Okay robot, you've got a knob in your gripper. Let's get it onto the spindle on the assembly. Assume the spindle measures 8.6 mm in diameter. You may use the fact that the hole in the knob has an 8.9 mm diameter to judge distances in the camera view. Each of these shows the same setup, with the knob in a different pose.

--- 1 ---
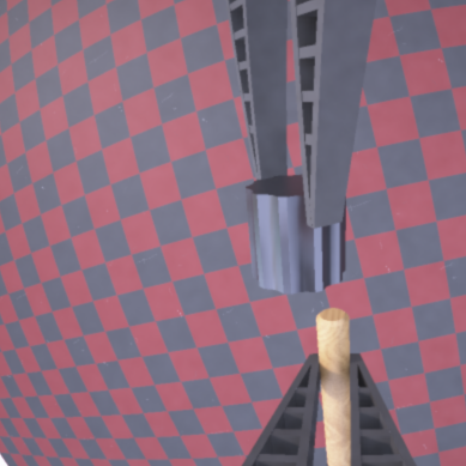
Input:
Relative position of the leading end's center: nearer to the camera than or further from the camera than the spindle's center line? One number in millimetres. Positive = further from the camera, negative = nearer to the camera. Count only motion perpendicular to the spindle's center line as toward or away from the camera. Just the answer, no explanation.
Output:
1
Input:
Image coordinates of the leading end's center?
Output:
[299, 272]
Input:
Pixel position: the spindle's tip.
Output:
[332, 314]
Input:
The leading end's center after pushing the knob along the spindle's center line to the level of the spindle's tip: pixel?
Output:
[302, 314]

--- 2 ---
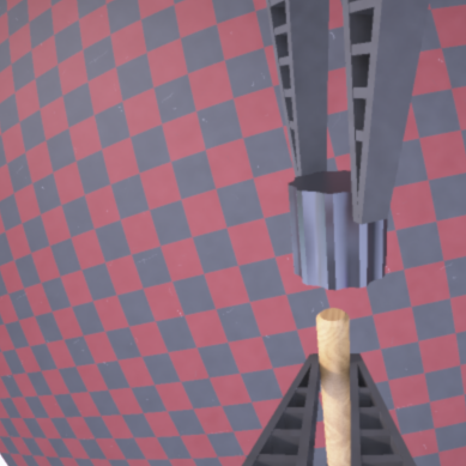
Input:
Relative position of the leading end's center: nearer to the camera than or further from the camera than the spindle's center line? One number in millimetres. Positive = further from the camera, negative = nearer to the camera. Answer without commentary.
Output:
1
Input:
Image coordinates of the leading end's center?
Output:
[340, 268]
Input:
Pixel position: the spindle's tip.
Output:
[332, 314]
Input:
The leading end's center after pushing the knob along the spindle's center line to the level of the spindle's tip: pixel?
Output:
[341, 311]

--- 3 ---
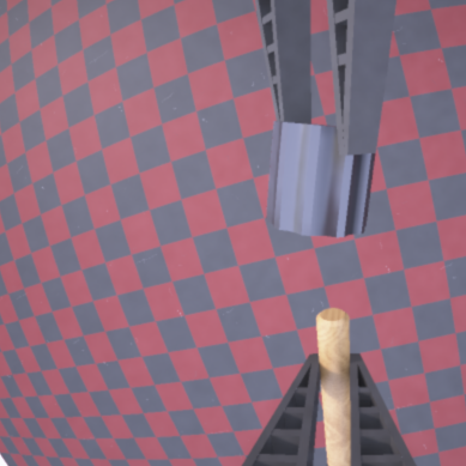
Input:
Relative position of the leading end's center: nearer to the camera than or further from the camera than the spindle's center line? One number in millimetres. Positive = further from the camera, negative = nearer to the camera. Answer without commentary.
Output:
-2
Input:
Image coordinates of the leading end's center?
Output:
[316, 222]
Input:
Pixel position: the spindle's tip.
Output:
[332, 314]
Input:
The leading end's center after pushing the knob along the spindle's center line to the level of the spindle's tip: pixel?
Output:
[321, 319]
